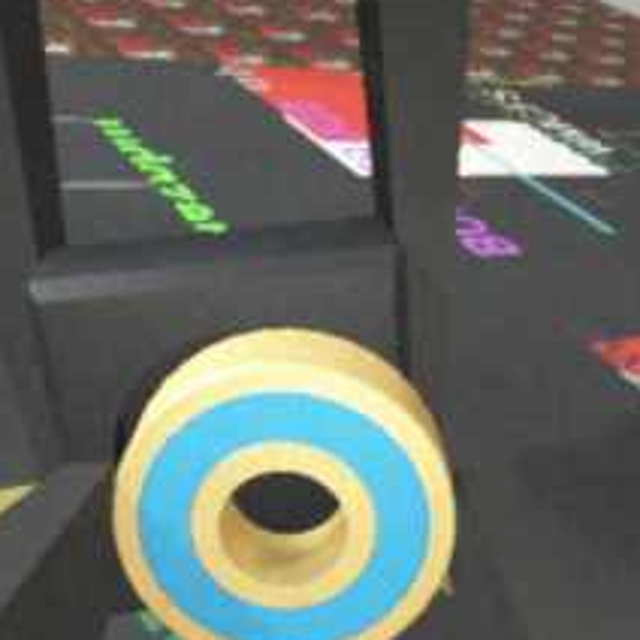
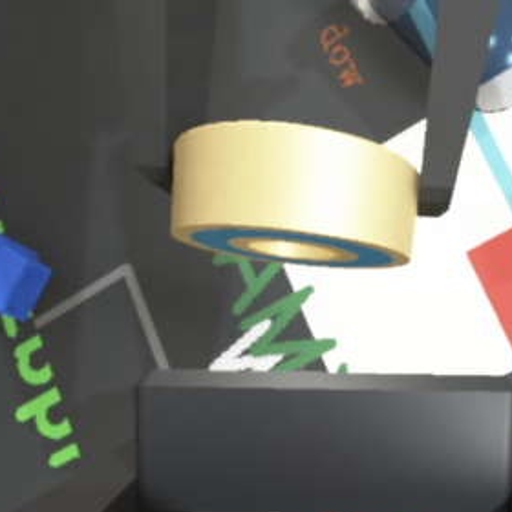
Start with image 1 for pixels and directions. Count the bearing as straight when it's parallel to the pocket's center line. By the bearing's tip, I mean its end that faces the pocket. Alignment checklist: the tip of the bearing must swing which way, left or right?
left
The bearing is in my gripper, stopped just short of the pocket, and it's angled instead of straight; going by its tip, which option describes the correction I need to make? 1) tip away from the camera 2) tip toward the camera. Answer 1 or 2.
2
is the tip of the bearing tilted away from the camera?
yes
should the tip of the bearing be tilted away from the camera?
no
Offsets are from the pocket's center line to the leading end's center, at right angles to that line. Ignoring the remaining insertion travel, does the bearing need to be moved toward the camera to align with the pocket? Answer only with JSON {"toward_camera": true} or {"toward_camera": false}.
{"toward_camera": false}
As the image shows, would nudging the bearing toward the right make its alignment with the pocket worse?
Yes
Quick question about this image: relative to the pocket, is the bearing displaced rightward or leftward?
It's displaced rightward.
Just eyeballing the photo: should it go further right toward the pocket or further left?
It should go further left.
